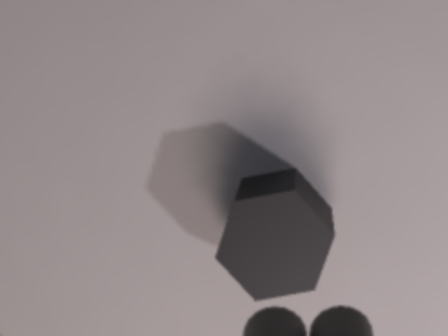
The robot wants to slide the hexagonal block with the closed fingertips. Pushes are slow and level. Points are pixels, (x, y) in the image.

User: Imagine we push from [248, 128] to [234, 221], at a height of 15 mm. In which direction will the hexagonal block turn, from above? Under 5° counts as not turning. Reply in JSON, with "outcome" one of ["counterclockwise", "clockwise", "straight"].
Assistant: {"outcome": "counterclockwise"}

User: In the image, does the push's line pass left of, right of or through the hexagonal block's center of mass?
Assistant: Left of it

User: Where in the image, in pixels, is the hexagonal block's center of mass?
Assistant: [276, 231]

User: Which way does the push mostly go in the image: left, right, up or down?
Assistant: down
